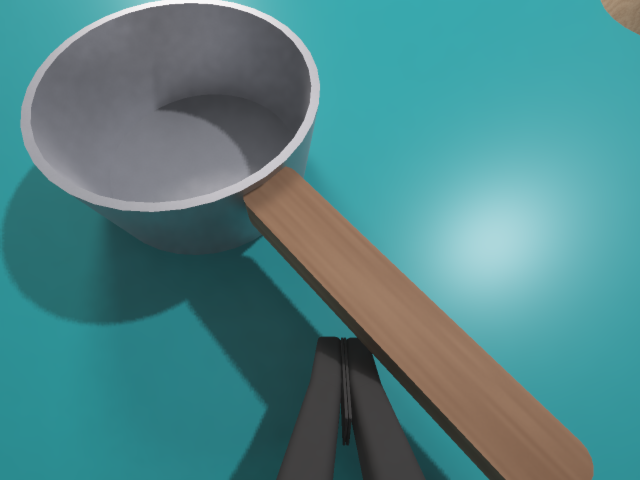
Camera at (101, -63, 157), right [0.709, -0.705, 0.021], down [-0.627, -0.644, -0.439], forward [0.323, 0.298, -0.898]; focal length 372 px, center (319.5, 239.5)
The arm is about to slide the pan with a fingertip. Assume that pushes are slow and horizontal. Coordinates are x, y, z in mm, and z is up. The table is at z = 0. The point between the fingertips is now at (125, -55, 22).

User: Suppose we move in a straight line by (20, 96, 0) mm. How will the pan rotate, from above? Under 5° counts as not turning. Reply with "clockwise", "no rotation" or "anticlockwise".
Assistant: no rotation

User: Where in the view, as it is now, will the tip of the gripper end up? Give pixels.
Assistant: (218, 160)

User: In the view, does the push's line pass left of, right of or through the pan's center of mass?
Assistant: Through it
